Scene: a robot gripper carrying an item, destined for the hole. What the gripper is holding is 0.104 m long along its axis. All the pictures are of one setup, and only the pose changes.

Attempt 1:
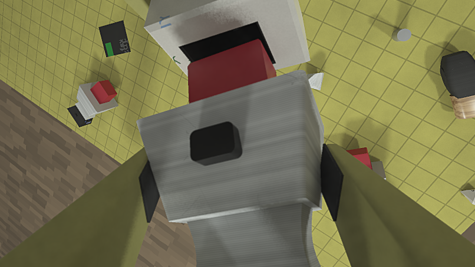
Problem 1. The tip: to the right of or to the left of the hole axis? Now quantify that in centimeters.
0.18 cm right

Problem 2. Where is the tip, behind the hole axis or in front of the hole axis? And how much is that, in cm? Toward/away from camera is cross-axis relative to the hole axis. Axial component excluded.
0.19 cm behind

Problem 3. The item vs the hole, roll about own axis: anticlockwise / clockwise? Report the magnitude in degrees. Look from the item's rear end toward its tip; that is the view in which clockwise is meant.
0 degrees
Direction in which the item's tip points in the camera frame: [-0.11, -0.88, 0.46]

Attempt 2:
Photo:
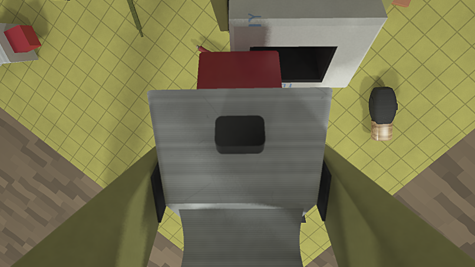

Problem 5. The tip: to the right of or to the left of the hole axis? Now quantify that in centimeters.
2.17 cm left

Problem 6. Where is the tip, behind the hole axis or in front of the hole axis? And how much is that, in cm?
0.27 cm in front

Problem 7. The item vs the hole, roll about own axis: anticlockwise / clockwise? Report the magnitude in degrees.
0 degrees
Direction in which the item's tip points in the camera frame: [0.00, -0.87, 0.50]

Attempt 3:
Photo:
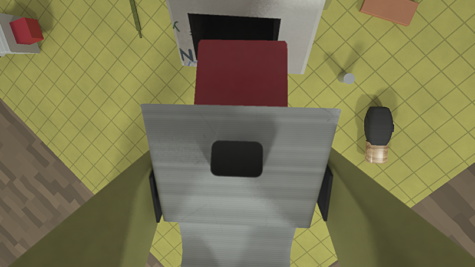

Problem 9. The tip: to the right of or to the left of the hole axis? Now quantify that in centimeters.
0.42 cm right

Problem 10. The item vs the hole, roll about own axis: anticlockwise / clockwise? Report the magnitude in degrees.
0 degrees
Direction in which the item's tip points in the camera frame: [0.04, -0.97, 0.24]

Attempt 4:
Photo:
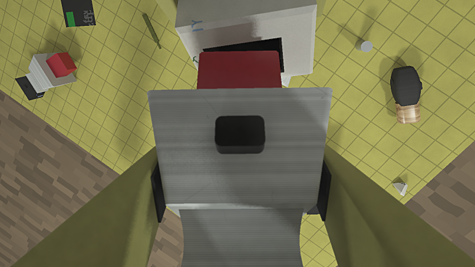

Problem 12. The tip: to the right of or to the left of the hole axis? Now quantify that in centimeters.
0.32 cm left

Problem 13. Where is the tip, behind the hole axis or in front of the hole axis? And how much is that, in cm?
0.68 cm in front

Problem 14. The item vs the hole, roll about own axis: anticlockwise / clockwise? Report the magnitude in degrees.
10 degrees clockwise
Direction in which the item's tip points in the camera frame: [0.00, -0.87, 0.50]
